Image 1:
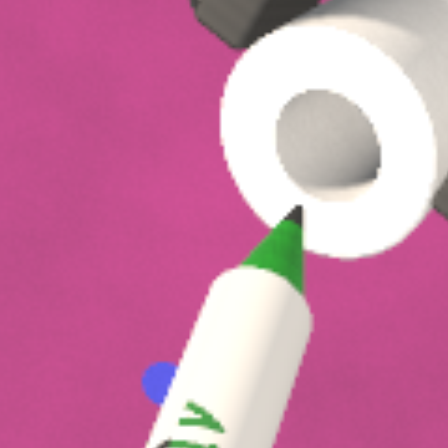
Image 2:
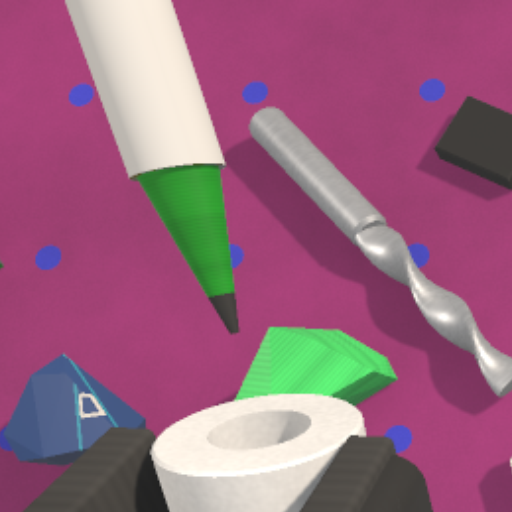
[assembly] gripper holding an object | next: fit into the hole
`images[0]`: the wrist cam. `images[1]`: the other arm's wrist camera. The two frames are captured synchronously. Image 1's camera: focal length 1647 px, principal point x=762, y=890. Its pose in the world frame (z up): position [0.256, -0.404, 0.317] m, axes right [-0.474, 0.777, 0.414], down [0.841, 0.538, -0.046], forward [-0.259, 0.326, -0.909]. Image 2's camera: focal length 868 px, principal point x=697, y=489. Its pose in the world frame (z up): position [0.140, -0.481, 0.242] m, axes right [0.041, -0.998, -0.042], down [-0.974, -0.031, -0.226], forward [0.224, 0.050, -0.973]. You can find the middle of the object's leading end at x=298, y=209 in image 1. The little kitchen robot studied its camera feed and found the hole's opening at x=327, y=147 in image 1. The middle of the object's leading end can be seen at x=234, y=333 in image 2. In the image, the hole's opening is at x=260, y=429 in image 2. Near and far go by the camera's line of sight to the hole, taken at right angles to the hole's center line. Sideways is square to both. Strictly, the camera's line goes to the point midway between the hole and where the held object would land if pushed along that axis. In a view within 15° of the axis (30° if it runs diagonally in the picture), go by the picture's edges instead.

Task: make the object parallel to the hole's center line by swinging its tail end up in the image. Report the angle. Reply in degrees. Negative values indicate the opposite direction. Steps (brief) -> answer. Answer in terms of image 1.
Leading end at x=298, y=209
30 mm back along its center line: x=230, y=394
If it were straight, that would be at x=191, y=304
The difference has a component of 95.9 px down in the image
At about 11.65 px/mm, that's 95.9 / 11.65 = 8.2 mm
Its tail end leans asin(8.2 / 30) = 16° that way, so its leading end points up in the image
Answer: +16
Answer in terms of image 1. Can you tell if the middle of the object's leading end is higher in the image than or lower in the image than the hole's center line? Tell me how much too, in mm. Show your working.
Leading end at x=298, y=209, hole at x=327, y=147
Gap along the axis ≈ 10.6 mm
Pushed straight in, it lands at x=329, y=181
Its miss has a component of 34.8 px down in the image
Scale that way ≈ 10.29 px/mm
Offset = 34.8 / 10.29 = 3.4 mm
Answer: Lower, 3.4 mm
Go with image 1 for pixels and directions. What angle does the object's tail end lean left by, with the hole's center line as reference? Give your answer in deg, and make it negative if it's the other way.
-3
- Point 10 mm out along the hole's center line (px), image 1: x=298, y=171
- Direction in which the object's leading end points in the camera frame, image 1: [0.03, -0.80, 0.60]
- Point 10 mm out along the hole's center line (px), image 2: x=239, y=347
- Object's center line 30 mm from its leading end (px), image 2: x=136, y=49
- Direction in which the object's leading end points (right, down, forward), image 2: [0.19, 0.94, 0.28]
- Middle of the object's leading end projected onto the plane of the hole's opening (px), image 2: x=257, y=418
